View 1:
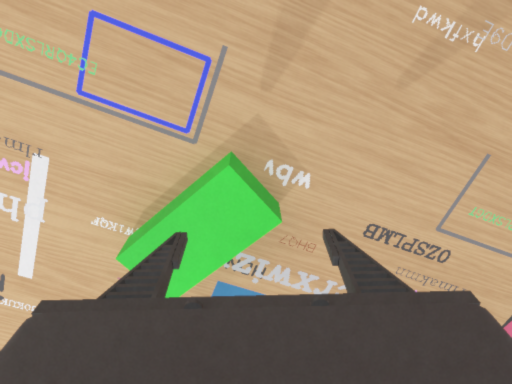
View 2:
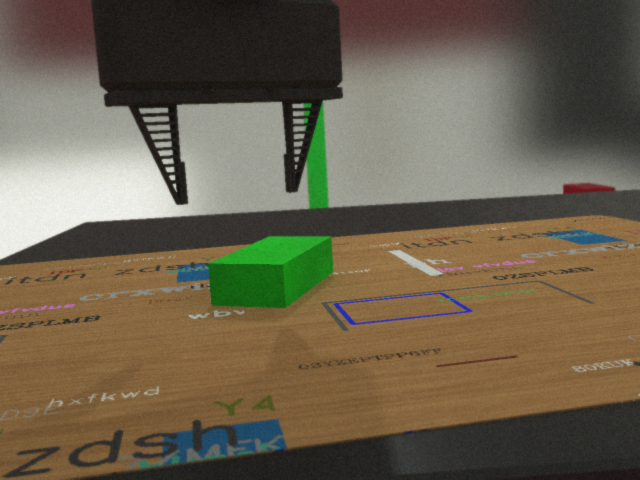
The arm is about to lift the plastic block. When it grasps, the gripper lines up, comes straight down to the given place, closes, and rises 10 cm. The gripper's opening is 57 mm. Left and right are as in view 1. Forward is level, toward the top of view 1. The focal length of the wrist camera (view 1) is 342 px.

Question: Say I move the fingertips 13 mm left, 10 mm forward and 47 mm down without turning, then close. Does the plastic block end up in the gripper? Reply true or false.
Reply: false

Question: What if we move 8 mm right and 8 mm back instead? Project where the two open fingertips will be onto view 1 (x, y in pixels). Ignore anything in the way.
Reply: [207, 250] and [338, 247]

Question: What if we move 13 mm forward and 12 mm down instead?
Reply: [189, 195] and [319, 192]
